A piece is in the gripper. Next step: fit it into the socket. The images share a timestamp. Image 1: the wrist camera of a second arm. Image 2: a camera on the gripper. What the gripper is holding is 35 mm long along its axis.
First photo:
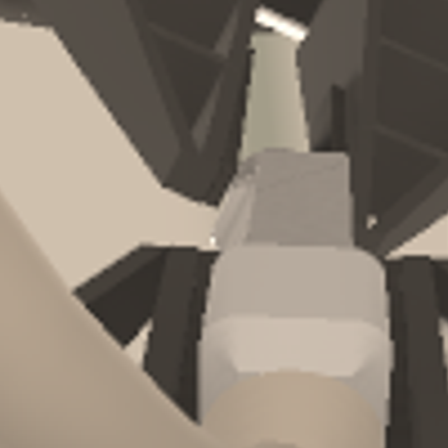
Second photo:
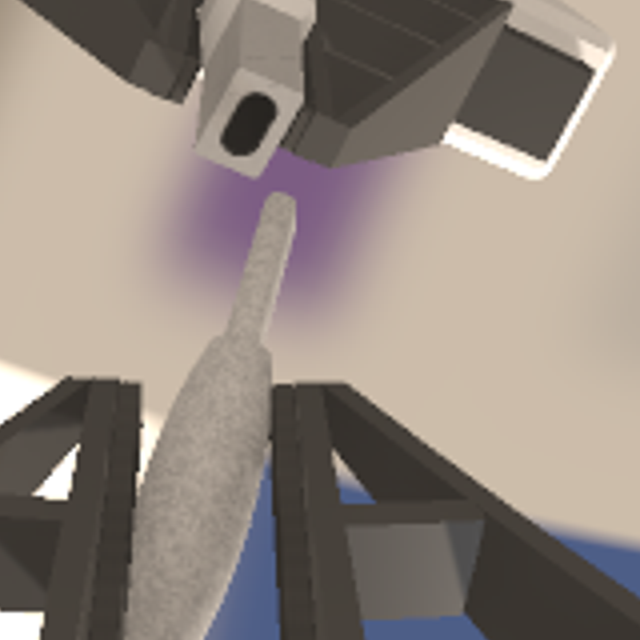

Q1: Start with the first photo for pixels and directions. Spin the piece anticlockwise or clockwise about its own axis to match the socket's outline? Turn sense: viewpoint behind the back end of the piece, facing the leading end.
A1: clockwise

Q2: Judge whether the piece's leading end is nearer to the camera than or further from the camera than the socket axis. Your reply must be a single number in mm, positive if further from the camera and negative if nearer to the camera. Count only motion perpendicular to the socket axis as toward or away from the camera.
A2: 3

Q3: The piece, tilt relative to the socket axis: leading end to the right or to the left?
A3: left

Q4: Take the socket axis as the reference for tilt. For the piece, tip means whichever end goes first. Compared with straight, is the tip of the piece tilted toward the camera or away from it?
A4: The tip is tilted 20° toward the camera.

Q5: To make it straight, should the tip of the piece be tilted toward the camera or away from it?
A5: The tip should be tilted 20° away from the camera.
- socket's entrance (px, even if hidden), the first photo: (301, 212)
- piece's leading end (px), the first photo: (236, 219)
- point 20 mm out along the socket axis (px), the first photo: (305, 98)
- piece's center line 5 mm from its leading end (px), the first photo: (245, 212)
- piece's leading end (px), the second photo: (281, 213)
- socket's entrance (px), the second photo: (248, 125)
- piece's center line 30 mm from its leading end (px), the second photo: (168, 592)
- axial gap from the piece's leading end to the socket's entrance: 5 mm
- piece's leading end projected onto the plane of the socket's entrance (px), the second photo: (280, 177)
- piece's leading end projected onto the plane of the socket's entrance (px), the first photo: (231, 253)

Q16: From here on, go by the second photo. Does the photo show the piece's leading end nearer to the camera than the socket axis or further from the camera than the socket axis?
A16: further

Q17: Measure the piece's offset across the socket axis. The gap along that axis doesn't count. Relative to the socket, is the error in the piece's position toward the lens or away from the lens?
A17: Away from the lens
